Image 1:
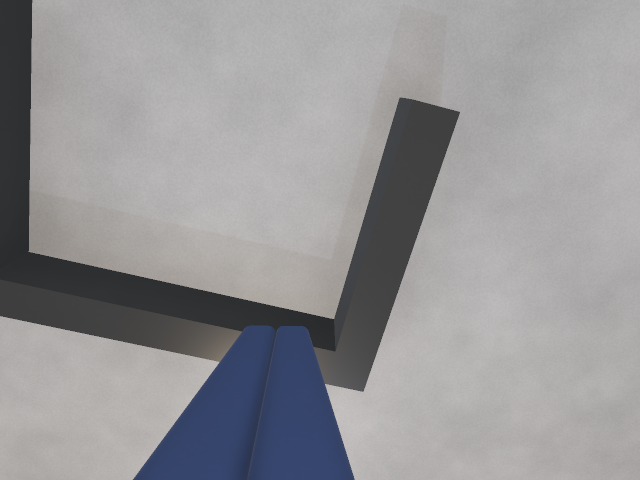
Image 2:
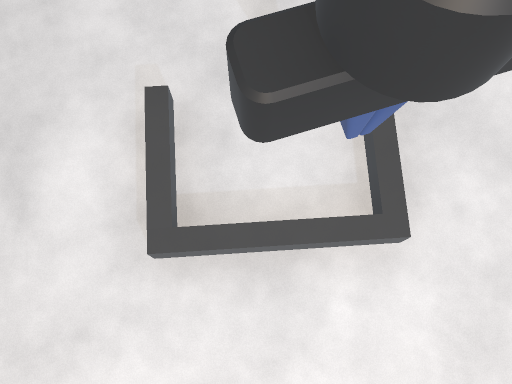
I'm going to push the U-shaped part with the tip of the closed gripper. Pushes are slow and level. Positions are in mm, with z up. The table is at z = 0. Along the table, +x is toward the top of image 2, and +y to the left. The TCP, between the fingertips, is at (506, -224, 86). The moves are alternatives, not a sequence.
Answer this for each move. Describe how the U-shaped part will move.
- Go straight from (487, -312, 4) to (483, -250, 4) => It slides along with almost no turn.
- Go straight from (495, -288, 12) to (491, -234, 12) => It slides along with almost no turn.
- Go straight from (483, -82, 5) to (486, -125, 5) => It slides along with almost no turn.
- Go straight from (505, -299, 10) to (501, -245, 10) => It slides along with almost no turn.
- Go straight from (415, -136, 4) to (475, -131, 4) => It slides, and turns clockwise by about 15° (seen from above).
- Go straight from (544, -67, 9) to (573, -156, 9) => It slides, and turns clockwise by about 30° (seen from above).
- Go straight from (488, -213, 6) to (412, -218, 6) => It slides, and turns clockwise by about 20° (seen from above).
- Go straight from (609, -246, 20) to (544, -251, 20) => It slides, and turns clockwise by about 10° (seen from above).
